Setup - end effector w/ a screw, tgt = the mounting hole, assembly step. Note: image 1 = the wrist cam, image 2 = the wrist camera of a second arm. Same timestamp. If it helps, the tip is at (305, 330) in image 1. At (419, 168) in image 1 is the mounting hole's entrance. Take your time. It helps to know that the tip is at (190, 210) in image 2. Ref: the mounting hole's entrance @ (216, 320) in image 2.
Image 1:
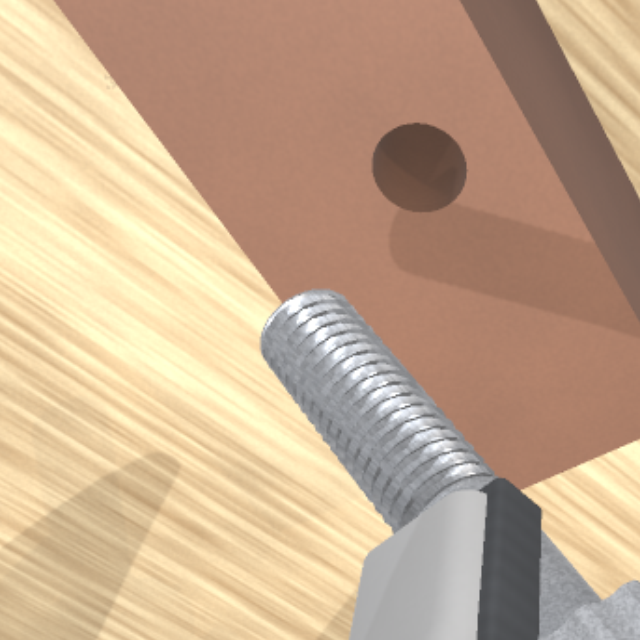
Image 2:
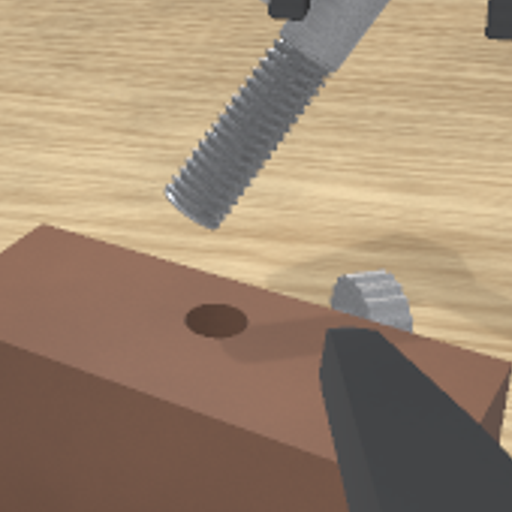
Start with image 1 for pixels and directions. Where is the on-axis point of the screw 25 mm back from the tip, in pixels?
(415, 467)

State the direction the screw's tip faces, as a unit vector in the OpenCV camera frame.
[-0.57, -0.64, 0.52]

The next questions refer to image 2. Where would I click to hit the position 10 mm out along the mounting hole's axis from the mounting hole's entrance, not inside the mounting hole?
(218, 275)

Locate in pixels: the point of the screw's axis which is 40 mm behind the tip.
(331, 19)

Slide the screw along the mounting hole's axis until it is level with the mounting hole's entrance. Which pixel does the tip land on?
(186, 354)

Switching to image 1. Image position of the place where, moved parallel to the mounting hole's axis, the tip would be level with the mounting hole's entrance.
(338, 215)

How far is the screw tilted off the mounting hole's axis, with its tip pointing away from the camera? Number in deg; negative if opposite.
-1

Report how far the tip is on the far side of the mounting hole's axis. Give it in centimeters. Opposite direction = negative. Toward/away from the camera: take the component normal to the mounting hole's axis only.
1.0

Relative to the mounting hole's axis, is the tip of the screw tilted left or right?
Left

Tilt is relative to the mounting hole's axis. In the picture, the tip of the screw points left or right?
left

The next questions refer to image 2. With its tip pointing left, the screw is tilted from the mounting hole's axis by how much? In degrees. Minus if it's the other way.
34

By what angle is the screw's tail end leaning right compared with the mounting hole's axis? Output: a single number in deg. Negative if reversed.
34

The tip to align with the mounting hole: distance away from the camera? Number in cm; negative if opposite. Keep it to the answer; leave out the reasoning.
1.2

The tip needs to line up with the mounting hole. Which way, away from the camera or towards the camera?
Away

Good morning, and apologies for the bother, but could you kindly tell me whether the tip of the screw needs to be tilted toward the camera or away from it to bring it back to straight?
Away

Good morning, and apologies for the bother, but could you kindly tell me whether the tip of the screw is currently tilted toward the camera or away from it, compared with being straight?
Toward
